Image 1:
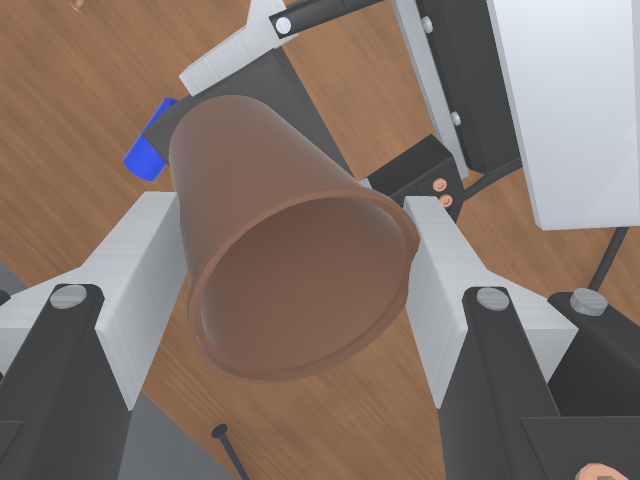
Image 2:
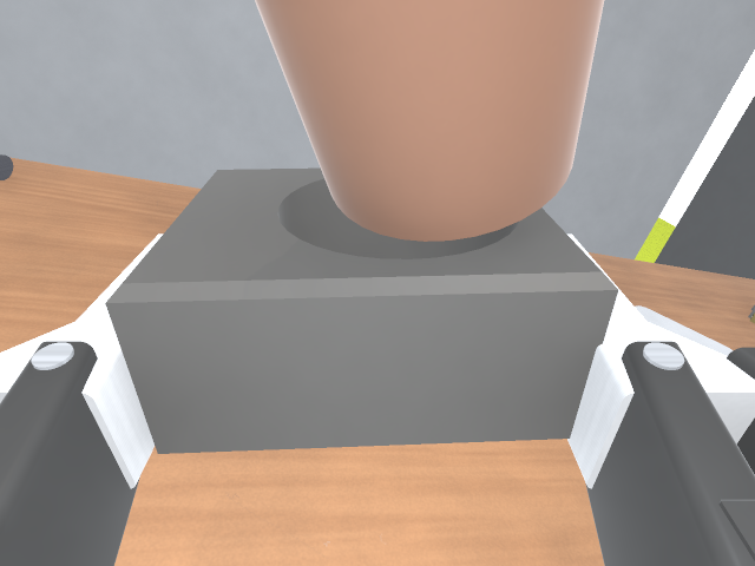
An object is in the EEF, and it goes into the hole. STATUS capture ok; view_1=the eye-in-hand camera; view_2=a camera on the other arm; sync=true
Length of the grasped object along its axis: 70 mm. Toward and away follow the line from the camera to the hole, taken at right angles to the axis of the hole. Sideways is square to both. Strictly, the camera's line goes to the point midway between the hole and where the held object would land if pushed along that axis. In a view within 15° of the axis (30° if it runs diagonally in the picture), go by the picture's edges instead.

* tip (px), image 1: x=233, y=157
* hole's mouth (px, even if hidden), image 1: x=247, y=166
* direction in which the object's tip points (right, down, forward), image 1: [-0.39, -0.55, 0.74]
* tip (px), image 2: x=444, y=156
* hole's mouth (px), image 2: x=397, y=204
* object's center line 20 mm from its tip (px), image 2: x=432, y=29
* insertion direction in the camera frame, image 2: [0.00, 0.86, 0.50]
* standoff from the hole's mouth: 9 mm
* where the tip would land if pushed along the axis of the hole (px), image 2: x=441, y=206
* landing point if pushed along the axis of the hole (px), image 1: x=237, y=146
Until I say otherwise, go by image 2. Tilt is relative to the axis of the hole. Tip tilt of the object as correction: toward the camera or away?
As correction, the tip should be tilted 20° toward the camera.
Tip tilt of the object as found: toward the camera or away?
As found, the tip is tilted 20° away from the camera.
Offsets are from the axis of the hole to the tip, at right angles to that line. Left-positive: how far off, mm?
-8 mm
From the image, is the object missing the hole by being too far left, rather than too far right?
No
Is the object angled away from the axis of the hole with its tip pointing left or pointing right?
right
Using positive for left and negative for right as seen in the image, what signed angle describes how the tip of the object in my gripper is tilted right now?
-9°
